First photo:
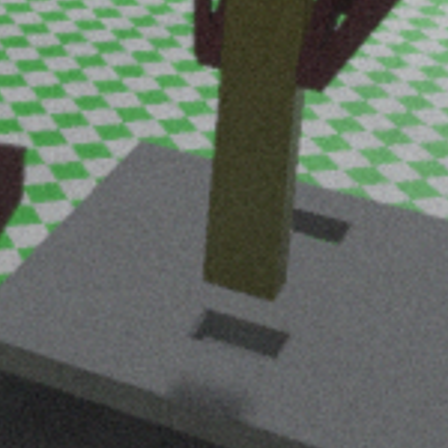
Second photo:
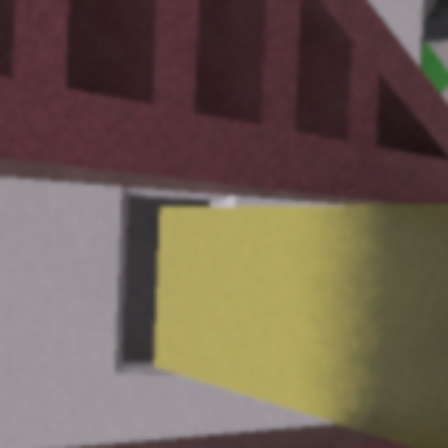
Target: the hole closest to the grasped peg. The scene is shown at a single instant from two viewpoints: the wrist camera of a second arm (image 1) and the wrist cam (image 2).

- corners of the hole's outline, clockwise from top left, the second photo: (130,194), (226,199), (220,367), (123,365)
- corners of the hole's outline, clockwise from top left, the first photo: (207,311), (287,335), (272,361), (190,335)
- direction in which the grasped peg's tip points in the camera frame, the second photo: [-0.43, -0.06, 0.90]
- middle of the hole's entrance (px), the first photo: (239,335)
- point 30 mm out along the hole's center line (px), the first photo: (252,198)
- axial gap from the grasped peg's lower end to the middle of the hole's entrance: 10.7 mm
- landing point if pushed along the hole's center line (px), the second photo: (166,284)
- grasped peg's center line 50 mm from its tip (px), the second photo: (396,316)
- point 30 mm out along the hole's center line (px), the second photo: (269,293)
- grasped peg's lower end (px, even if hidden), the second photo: (195,288)
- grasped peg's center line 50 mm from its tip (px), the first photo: (265,48)
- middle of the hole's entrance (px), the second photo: (175,281)
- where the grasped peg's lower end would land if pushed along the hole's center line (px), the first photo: (239,332)
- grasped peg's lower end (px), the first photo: (243,284)
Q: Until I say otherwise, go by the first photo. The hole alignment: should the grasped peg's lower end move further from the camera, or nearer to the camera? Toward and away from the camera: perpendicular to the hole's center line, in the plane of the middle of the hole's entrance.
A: nearer
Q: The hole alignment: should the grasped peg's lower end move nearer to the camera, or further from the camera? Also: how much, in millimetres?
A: nearer, 1.0 mm
